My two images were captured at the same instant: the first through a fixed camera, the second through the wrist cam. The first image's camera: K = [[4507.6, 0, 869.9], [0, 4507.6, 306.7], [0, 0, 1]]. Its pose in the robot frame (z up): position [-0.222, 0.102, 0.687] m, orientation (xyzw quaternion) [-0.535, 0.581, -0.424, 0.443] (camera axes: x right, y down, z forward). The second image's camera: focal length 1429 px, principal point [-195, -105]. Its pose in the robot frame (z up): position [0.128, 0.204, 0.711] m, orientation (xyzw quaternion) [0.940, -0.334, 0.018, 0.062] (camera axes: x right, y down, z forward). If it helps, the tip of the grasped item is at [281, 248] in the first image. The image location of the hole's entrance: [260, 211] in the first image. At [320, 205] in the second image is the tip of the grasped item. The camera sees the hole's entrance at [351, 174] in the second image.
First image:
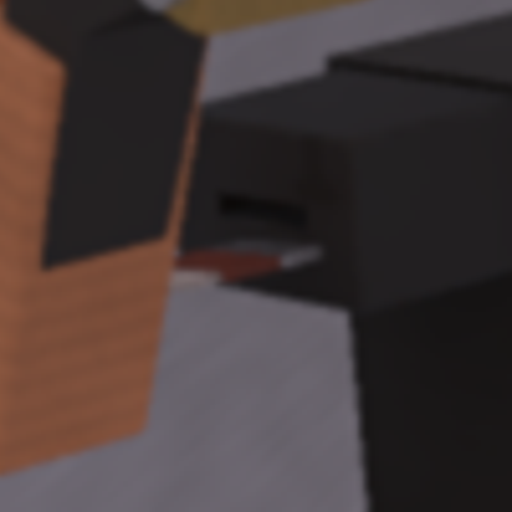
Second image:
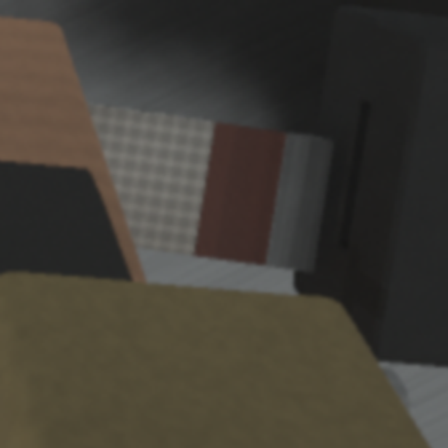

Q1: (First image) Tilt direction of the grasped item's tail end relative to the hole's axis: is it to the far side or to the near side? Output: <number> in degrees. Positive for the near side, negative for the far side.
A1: -2

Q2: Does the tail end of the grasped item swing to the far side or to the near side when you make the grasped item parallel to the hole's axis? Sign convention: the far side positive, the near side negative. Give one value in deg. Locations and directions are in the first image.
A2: -2

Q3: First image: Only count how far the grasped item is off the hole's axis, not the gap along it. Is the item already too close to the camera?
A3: Yes

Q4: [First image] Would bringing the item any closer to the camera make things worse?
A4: Yes

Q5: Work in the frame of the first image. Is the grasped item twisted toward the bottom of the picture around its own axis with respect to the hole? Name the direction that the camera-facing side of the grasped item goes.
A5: No

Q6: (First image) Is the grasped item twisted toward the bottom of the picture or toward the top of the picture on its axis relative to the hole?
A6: Up
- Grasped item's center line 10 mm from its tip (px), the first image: [183, 274]
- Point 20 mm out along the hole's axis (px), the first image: [66, 262]
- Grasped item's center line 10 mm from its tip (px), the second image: [202, 188]
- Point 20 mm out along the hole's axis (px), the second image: [106, 149]
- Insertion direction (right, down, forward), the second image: [0.99, 0.11, 0.09]
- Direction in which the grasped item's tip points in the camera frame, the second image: [0.98, 0.15, 0.09]
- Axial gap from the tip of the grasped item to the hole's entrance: 1 mm
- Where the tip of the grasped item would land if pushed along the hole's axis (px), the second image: [330, 206]
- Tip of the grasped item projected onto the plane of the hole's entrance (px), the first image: [289, 246]

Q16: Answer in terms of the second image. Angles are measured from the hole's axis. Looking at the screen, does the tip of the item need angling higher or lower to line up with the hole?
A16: Higher
